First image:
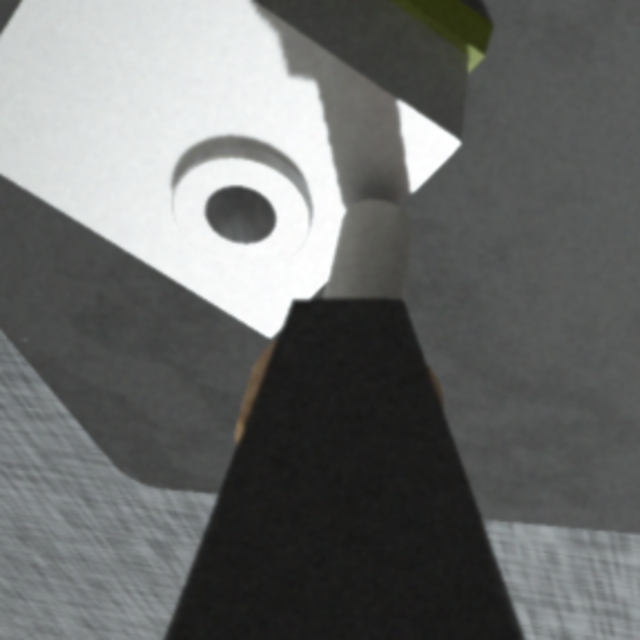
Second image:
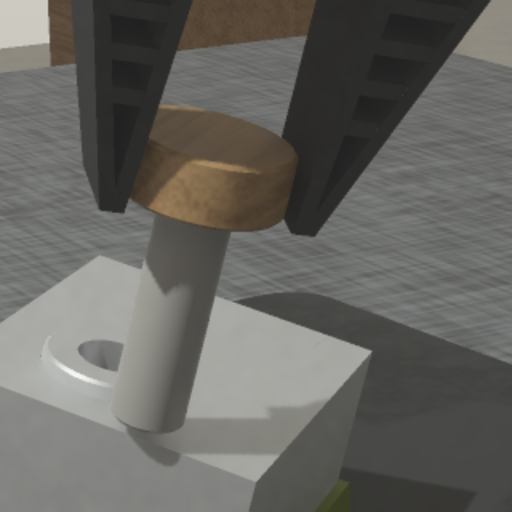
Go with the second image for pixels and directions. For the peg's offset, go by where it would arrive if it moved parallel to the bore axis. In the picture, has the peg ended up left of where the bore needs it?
No

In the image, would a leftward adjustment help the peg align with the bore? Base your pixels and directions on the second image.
Yes

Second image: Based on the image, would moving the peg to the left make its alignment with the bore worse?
No

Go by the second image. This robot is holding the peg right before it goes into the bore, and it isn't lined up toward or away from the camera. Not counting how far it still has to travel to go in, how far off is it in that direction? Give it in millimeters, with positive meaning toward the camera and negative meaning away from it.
+16.6 mm

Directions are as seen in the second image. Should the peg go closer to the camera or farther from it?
Farther
